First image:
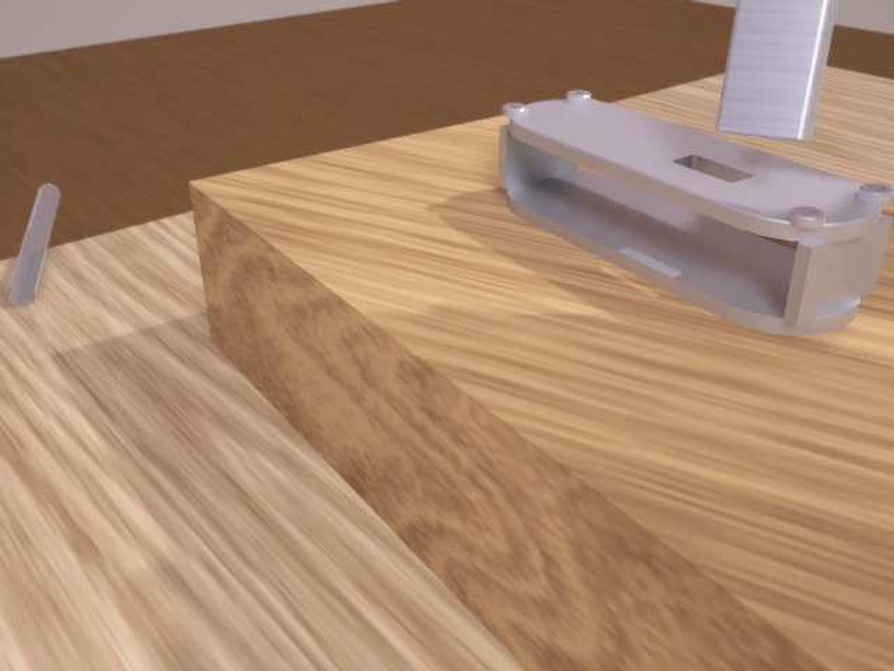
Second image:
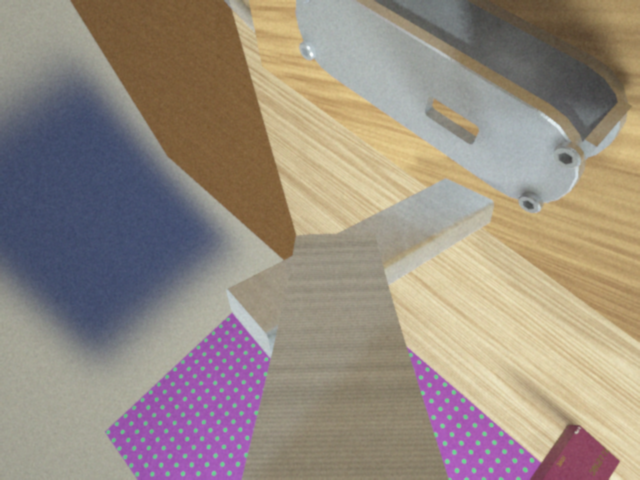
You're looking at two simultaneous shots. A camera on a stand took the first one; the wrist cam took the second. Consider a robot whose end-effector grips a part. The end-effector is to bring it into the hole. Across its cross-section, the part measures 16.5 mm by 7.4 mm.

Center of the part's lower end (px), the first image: (762, 136)
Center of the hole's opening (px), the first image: (711, 168)
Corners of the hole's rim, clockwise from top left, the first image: (669, 161), (694, 154), (756, 175), (731, 183)
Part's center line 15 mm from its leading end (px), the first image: (777, 53)
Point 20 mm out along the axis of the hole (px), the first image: (725, 72)
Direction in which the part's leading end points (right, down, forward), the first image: [-0.12, 0.97, 0.19]
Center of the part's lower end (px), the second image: (465, 200)
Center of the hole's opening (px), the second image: (450, 120)
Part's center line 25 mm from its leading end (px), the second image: (400, 237)
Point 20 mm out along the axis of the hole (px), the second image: (403, 165)
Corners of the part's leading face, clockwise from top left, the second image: (443, 177), (495, 201), (489, 224), (440, 199)
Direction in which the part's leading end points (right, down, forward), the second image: [0.80, -0.40, 0.46]
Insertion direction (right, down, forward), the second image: [0.70, -0.66, 0.28]
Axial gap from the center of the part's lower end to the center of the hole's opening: 13 mm
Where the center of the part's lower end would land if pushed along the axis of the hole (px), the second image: (493, 171)
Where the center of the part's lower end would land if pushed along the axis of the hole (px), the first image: (752, 199)

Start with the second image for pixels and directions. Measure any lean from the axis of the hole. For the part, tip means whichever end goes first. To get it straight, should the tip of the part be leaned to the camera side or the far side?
Lean it 13.2° to the camera side.

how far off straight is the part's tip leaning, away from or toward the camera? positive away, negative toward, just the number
+13.2°

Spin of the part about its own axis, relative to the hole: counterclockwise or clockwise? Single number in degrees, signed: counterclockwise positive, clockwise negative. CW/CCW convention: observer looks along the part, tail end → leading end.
21.1

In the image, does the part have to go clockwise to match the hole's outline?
Yes.

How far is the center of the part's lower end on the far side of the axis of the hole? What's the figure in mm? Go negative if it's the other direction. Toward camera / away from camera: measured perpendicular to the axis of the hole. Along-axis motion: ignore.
4

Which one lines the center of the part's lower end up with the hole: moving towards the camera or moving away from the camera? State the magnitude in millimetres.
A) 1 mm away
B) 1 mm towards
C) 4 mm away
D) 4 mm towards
D

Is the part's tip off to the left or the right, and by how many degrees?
The right, 13.5°

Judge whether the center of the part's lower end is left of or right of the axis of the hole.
Right

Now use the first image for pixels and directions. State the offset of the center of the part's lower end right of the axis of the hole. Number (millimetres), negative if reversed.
9
